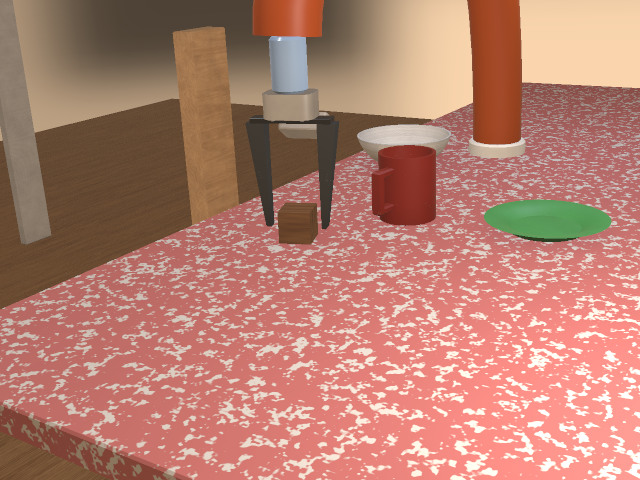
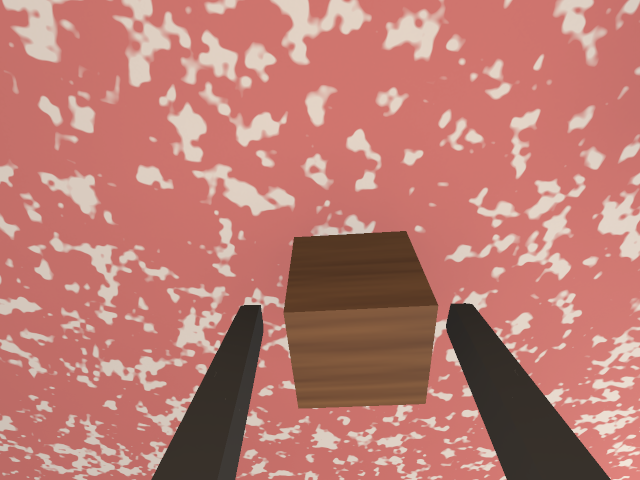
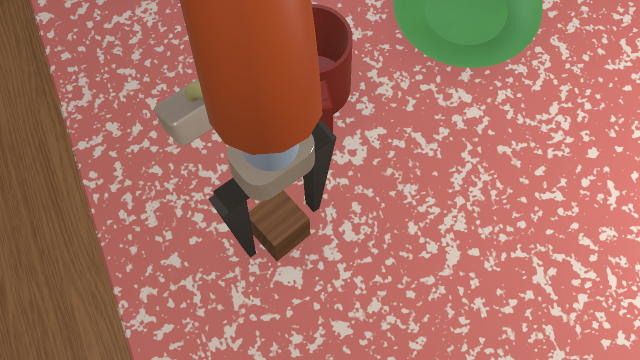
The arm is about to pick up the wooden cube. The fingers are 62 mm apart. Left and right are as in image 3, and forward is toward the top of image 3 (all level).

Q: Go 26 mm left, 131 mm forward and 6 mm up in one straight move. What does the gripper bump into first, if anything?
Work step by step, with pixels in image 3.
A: Path of the gripper's tip: (281, 228) to (255, 93)
Height above the table: 16 mm to 22 mm
After 24 mm, a finger hits the wooden cube at (247, 223).
Answer: The wooden cube
